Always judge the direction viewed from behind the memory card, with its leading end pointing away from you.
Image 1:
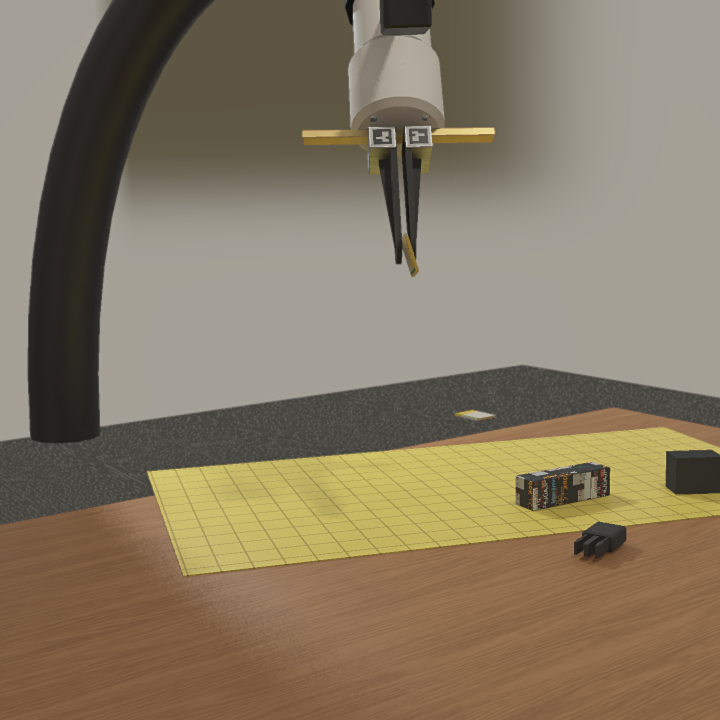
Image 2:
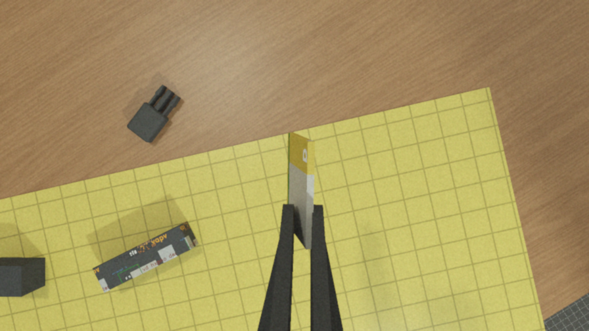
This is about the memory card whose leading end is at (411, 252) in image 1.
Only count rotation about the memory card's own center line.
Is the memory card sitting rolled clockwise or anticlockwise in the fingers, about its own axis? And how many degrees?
Clockwise, 16°
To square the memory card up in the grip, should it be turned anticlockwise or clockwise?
Anticlockwise
